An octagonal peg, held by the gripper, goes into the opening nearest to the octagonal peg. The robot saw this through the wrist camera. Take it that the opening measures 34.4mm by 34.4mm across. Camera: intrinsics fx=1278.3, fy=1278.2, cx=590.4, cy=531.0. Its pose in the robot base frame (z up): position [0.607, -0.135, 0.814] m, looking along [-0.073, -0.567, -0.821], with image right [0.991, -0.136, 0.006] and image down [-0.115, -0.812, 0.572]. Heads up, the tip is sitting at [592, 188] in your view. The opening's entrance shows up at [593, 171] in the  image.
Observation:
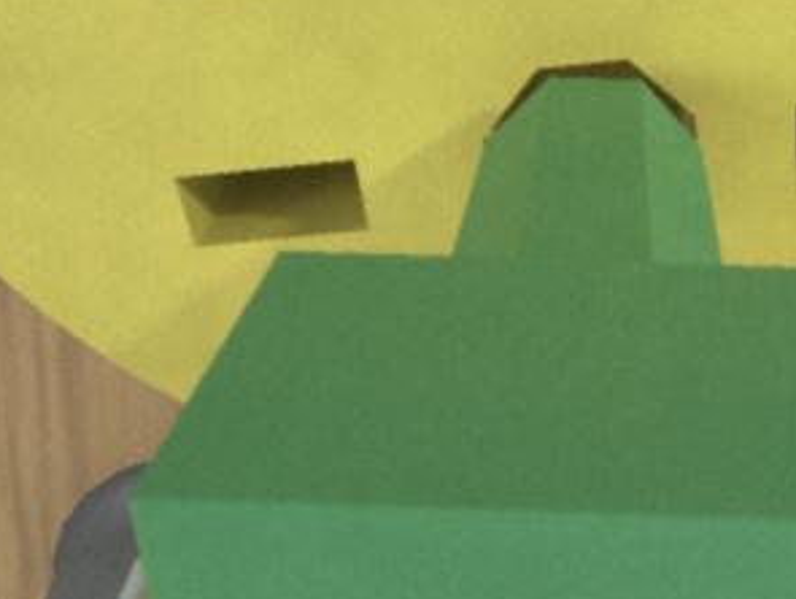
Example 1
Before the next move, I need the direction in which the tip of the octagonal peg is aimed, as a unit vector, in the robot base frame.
[0.02, -0.03, -1.00]

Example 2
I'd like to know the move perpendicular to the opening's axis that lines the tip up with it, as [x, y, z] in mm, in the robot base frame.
[0.2, 0.0, 0.0]

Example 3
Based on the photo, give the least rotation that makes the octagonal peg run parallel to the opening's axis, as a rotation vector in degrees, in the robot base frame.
[2, 1, 0]

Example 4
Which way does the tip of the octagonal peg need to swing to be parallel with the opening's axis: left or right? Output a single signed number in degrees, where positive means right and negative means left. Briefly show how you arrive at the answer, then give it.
Tip at [592, 188]
50 mm back along its center line: [585, 316]
If it were straight, that would be at [595, 326]
The difference has a component of 9.6 px left
At about 7.93 px/mm, that's 9.6 / 7.93 = 1.2 mm
Its rear end leans asin(1.2 / 50) = 1° that way, so its tip points right
Final answer: -1

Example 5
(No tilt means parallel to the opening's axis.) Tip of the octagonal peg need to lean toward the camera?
Yes

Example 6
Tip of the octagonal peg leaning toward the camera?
No
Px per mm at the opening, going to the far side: 6.0
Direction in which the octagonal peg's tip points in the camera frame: [0.02, -0.55, 0.84]
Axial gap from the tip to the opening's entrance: 7.6 mm
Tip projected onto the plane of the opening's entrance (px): [592, 171]
